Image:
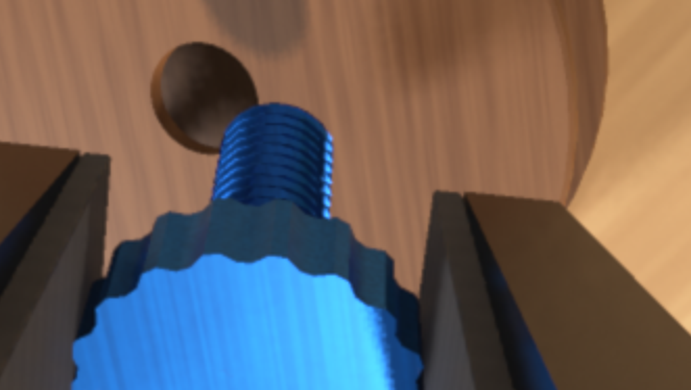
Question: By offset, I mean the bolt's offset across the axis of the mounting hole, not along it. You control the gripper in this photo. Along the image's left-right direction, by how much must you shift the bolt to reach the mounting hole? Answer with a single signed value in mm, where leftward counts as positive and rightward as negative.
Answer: +11 mm

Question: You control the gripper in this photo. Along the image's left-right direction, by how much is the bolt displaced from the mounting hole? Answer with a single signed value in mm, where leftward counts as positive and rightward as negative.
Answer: -11 mm

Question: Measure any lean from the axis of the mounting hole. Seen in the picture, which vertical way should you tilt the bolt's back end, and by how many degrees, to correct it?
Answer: Up, 11°

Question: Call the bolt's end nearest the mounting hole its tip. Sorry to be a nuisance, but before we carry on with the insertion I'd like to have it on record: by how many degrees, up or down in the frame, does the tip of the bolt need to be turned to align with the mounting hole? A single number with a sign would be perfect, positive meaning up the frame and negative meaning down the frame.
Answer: -11°

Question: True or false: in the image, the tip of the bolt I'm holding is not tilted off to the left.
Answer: False

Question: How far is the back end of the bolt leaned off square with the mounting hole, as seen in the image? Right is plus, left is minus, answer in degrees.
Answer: 17°

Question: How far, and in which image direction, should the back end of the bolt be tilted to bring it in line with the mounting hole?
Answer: 17° to the left
